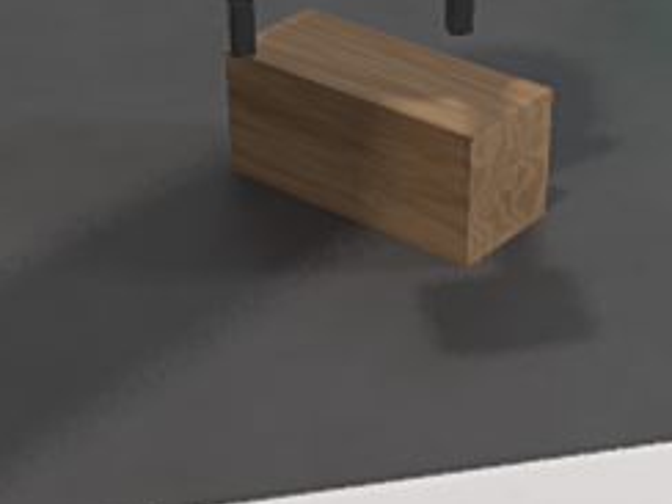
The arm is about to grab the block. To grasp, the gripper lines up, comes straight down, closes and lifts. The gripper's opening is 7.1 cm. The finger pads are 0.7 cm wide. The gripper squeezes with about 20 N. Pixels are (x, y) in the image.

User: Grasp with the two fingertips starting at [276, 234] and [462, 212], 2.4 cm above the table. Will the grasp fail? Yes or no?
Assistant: Yes
